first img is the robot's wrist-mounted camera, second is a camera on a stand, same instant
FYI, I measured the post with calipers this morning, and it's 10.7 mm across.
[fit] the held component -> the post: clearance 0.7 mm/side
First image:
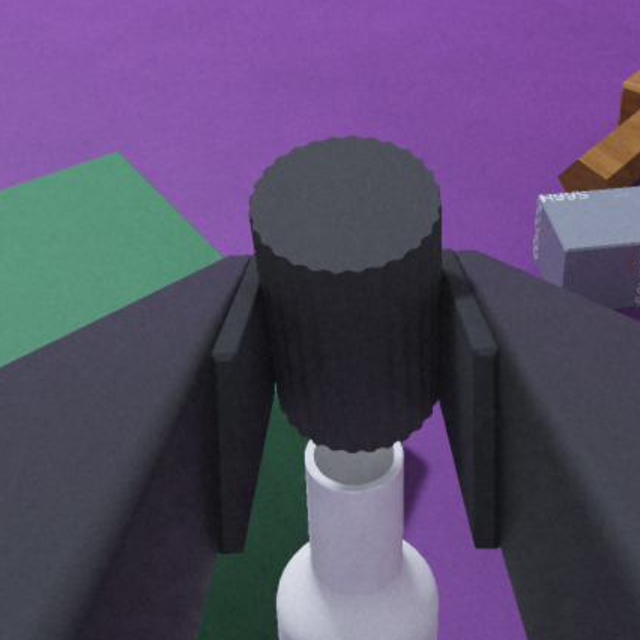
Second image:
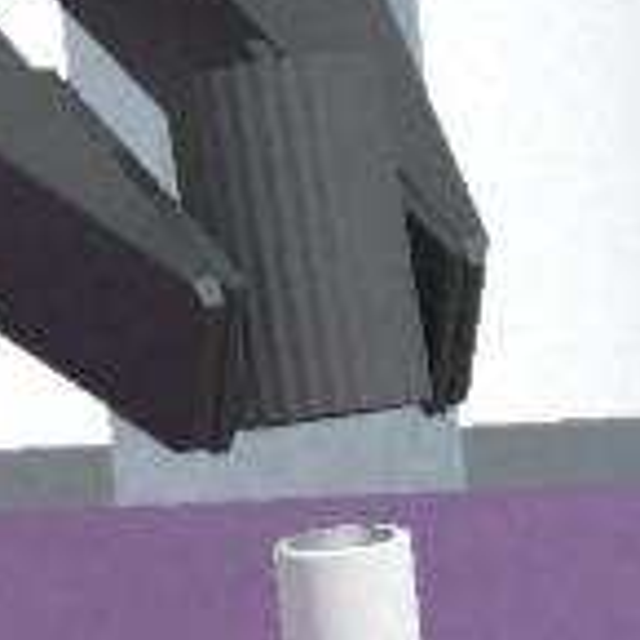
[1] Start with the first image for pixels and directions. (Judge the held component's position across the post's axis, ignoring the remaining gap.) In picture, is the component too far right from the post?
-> Yes
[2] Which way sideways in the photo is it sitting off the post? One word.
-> right
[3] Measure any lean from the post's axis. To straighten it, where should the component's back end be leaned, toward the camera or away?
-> It should be leaned away from the camera.
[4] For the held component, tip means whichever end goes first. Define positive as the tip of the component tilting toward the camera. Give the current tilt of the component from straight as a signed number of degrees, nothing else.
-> -11
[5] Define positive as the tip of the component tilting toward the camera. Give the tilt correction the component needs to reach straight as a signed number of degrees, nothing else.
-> 11
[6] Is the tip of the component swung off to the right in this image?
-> Yes.
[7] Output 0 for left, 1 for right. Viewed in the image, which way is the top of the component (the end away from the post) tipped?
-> 0
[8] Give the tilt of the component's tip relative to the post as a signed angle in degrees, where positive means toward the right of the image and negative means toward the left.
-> +2°
